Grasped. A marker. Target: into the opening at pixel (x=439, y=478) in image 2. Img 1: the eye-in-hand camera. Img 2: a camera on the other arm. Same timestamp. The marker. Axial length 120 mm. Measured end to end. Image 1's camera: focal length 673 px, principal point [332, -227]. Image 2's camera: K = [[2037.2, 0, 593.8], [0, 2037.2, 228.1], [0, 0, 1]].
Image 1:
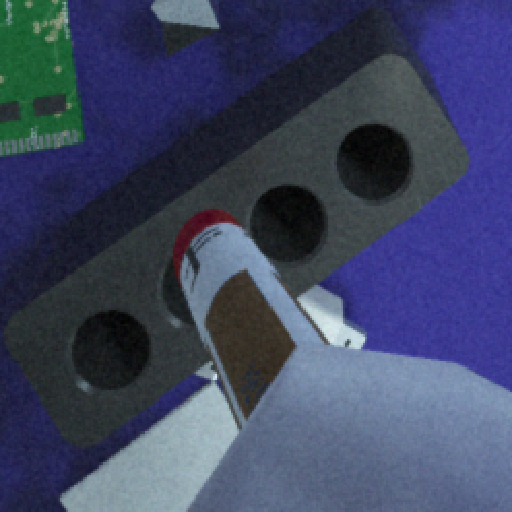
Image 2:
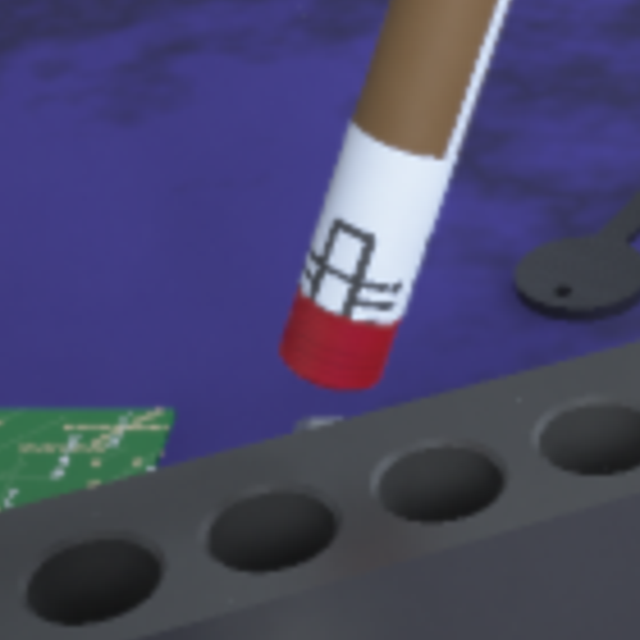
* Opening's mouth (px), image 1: [287, 225]
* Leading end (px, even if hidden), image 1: [208, 247]
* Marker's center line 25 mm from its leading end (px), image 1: [233, 292]
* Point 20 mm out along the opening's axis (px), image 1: [283, 282]
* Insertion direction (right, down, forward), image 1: [-0.03, 0.07, 1.00]
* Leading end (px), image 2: [328, 367]
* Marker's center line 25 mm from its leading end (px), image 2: [378, 215]
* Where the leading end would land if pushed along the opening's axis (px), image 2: [338, 450]
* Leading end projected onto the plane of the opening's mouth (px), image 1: [217, 208]

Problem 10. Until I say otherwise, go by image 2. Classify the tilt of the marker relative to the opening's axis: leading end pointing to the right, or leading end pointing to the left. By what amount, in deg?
Left, 23°

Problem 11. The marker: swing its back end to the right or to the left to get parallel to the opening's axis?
Left

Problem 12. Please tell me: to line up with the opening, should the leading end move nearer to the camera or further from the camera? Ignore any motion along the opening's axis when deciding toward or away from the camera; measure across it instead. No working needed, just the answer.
Nearer

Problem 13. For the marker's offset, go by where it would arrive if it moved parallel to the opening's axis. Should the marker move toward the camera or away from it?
toward

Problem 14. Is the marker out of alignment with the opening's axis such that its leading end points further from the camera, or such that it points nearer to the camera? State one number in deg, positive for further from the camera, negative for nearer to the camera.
-7

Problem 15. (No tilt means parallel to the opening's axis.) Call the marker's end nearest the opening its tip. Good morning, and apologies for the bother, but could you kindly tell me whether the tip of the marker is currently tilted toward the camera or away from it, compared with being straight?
Toward

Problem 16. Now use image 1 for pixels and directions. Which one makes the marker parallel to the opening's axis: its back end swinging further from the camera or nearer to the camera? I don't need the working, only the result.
Further

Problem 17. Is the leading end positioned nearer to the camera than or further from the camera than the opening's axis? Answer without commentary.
Nearer

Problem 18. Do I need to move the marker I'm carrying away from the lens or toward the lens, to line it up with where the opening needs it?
I need to move it away from the lens.
